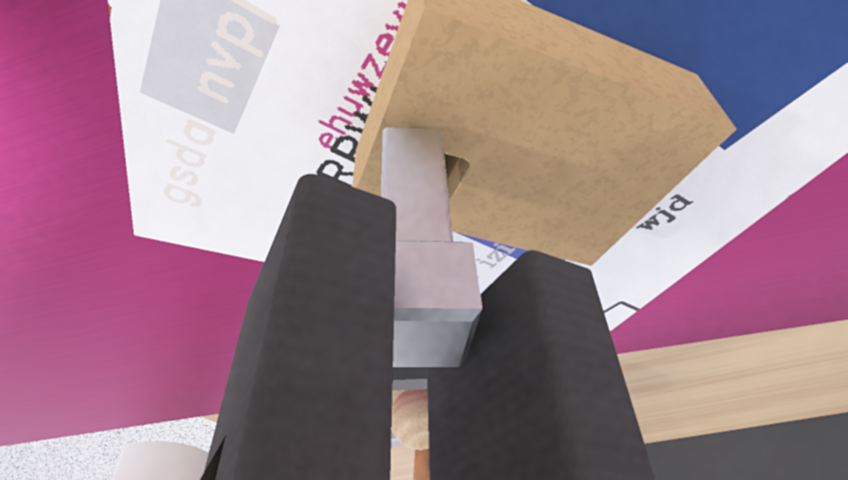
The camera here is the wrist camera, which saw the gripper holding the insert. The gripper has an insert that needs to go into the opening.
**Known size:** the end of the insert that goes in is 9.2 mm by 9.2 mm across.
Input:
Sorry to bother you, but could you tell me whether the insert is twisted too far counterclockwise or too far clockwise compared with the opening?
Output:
Counterclockwise
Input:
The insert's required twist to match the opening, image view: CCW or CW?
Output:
CW
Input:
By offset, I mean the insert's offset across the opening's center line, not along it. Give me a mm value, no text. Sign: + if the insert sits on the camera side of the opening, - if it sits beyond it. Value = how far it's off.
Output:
7.6
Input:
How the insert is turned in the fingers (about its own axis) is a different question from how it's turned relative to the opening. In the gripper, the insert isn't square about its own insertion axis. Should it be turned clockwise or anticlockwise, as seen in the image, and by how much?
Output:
clockwise, 23°
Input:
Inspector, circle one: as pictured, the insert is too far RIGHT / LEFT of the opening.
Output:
Left
